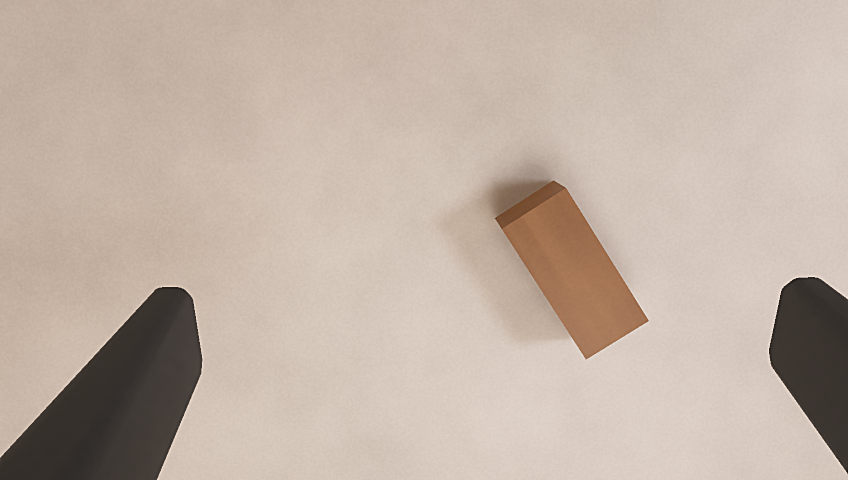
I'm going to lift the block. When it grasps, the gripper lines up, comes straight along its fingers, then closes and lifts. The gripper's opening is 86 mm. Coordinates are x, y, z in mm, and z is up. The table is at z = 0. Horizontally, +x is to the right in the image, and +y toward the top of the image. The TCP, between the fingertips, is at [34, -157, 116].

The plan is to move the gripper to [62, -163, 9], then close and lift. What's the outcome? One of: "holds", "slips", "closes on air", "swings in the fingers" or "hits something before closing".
holds

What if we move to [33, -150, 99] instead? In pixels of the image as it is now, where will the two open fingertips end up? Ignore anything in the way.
[219, 260] and [728, 252]

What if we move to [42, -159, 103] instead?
[263, 319] and [784, 311]

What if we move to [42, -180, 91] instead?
[281, 413] and [746, 405]

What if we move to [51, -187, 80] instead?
[340, 422] and [768, 415]

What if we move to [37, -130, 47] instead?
[285, 128] and [661, 123]

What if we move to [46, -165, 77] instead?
[312, 313] and [743, 306]
